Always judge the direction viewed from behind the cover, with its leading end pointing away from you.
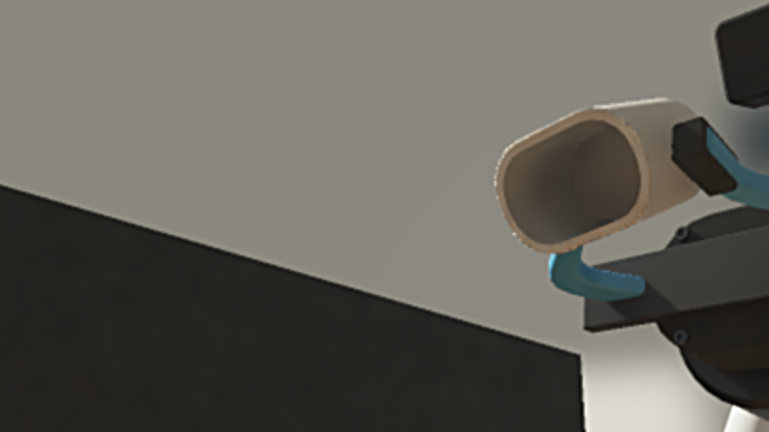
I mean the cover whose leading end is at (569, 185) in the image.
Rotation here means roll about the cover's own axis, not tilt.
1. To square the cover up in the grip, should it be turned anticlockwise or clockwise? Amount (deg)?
6° anticlockwise
